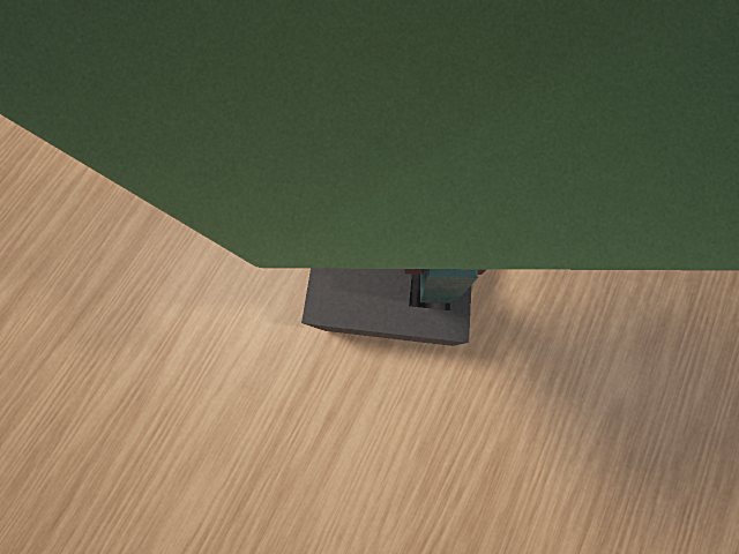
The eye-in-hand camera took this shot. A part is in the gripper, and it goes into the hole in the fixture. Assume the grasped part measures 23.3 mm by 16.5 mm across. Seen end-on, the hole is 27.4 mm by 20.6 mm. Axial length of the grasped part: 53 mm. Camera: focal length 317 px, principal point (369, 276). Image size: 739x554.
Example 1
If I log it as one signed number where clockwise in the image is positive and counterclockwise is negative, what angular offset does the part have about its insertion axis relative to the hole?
-5°
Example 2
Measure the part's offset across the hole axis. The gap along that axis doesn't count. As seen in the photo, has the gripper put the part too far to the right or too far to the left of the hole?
It has put it too far to the right.
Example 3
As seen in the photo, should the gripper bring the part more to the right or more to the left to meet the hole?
It should bring it more to the left.
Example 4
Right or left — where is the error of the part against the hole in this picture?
Right
